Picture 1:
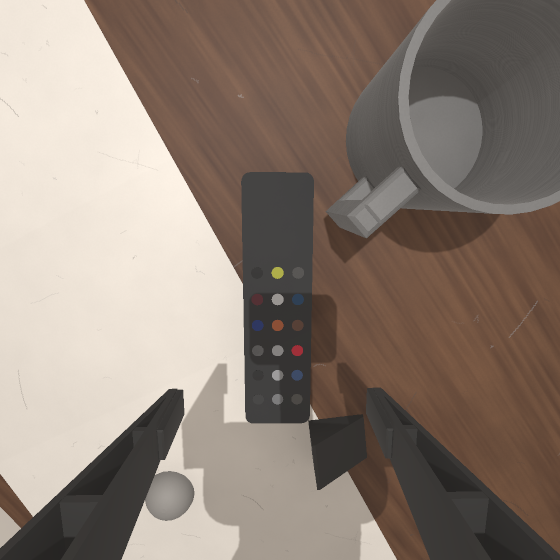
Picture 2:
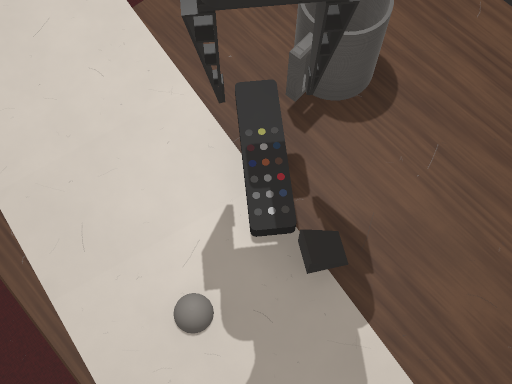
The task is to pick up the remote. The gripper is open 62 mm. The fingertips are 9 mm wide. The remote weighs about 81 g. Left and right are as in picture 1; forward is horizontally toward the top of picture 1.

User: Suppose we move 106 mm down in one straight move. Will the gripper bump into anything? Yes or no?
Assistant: No

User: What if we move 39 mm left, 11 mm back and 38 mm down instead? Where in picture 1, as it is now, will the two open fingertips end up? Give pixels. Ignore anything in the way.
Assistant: (115, 381) and (256, 380)

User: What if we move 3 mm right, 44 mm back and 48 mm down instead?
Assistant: (216, 435) and (345, 434)

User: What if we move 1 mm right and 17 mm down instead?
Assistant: (197, 378) and (358, 377)

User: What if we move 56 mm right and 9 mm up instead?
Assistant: (352, 413) and (544, 412)

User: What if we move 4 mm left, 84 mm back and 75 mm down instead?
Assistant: (214, 470) and (322, 469)

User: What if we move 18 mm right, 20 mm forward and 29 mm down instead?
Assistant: (243, 319) and (396, 318)

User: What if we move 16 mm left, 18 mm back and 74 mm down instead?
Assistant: (186, 363) and (302, 363)

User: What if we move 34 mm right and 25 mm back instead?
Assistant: (283, 465) and (458, 464)
